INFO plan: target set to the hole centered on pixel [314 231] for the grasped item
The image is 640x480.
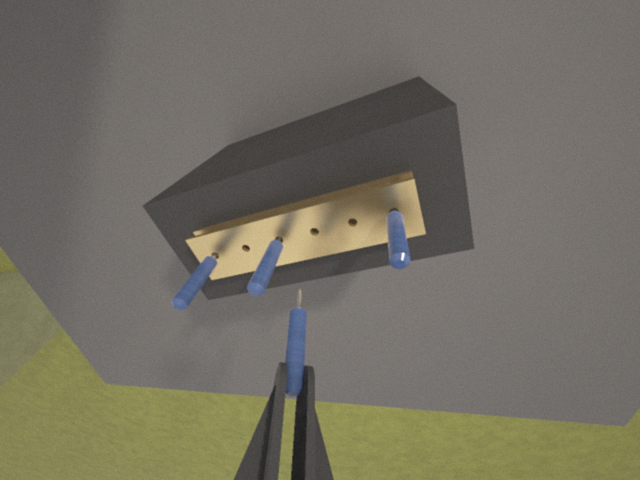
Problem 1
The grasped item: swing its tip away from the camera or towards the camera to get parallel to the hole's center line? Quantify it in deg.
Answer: Away, 5°
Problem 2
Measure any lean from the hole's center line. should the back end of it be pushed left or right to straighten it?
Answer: left
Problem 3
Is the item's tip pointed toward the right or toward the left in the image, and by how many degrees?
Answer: Toward the left, 9°
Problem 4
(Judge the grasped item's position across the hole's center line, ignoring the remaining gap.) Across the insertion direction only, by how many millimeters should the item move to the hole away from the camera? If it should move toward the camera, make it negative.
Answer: -18.9 mm
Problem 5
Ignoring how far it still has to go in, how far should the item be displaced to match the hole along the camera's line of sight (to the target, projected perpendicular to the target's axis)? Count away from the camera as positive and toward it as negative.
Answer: -18.9 mm
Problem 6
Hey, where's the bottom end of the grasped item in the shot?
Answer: [300, 288]
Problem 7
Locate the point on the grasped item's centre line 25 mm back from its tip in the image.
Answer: [296, 333]
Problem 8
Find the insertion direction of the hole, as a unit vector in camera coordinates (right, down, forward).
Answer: [0.14, -0.54, 0.83]
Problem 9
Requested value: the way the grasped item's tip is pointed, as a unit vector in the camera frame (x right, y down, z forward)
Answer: [0.00, -0.65, 0.76]
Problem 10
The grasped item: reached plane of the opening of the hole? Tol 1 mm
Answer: No
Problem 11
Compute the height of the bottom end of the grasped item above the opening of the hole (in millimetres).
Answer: 23.8 mm
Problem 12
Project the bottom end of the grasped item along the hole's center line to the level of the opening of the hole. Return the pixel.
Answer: [308, 260]
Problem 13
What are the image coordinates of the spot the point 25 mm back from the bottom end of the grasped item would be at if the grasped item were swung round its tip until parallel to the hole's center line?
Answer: [288, 328]
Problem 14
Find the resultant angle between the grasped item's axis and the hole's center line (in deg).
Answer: 11°
